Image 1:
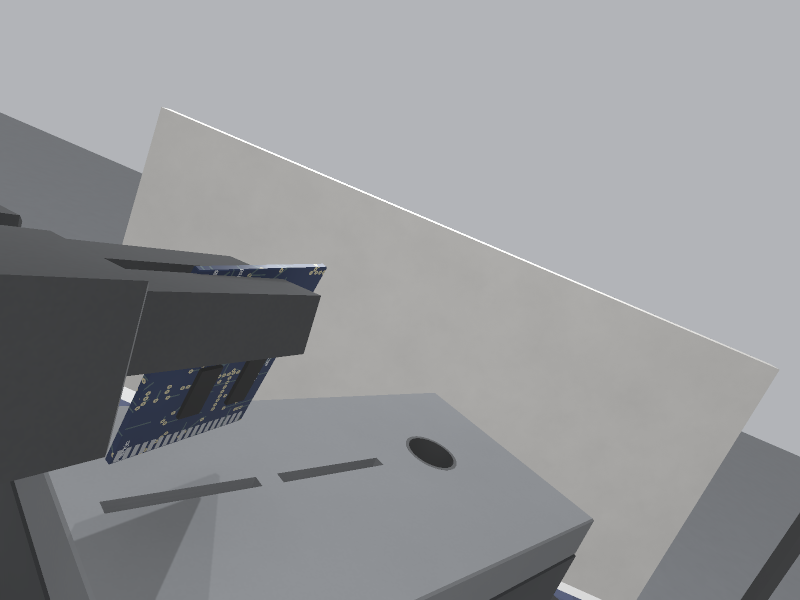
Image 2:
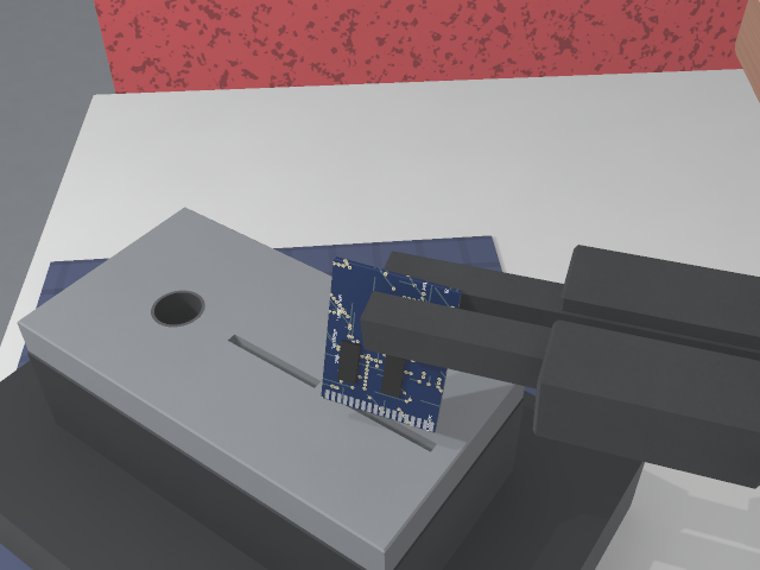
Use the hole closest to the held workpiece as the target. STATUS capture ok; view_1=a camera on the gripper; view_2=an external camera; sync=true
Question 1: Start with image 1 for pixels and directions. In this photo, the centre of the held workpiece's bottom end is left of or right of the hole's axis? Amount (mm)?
6.1 mm left
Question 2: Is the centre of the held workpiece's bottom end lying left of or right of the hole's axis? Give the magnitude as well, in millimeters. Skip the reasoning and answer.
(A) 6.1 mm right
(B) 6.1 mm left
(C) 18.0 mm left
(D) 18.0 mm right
B
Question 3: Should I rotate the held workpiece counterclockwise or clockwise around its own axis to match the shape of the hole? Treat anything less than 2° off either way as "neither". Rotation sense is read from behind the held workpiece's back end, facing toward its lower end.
clockwise
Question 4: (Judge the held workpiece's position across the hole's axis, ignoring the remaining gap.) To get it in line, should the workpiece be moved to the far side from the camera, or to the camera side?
To the camera side, 3.8 mm.
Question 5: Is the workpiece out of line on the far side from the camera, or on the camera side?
On the far side from the camera, 3.8 mm.
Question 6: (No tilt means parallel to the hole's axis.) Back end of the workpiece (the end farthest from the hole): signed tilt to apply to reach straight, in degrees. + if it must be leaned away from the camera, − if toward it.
10°
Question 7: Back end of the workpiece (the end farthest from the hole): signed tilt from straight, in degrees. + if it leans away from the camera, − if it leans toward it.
-10°
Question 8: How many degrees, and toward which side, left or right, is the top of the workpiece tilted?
7 degrees, right
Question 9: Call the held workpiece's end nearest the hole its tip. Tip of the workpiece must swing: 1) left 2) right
2
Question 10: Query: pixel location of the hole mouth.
(188, 493)
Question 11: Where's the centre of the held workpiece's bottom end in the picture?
(180, 437)
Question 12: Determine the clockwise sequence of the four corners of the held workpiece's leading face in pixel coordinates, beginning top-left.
(104, 459), (236, 416), (240, 420), (108, 465)
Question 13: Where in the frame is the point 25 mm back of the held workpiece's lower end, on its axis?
(221, 359)
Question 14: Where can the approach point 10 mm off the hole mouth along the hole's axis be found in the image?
(201, 458)
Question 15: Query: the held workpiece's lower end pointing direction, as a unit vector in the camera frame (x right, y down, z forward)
[-0.50, 0.79, 0.36]
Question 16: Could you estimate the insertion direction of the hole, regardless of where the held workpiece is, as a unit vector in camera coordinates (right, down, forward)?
[-0.38, 0.90, 0.24]
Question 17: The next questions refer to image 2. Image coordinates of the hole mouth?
(382, 419)
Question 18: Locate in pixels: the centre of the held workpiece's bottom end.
(377, 413)
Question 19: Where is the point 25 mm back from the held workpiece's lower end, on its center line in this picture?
(386, 348)
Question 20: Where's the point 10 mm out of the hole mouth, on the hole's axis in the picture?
(382, 399)
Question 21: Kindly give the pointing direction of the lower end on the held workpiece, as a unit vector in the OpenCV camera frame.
[-0.11, 0.85, 0.52]
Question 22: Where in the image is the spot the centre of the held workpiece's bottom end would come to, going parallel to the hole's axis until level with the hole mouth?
(378, 437)
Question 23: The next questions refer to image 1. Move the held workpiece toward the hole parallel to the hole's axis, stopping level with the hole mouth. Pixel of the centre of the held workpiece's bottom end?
(166, 477)
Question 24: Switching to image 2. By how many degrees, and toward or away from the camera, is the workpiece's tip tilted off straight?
10 degrees, toward the camera.
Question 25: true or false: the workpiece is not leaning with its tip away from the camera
true
